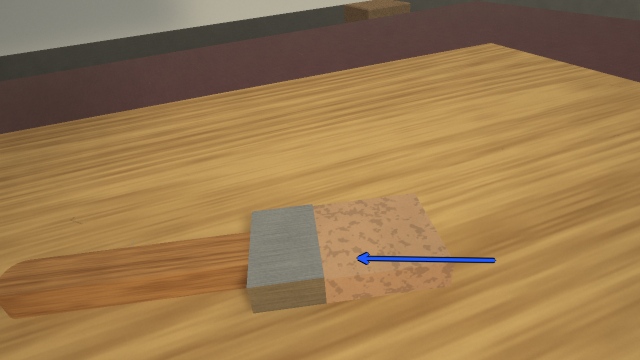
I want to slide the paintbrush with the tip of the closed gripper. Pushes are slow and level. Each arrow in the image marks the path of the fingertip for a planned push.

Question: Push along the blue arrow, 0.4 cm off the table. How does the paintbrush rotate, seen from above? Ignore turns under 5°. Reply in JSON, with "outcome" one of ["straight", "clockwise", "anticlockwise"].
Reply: {"outcome": "straight"}
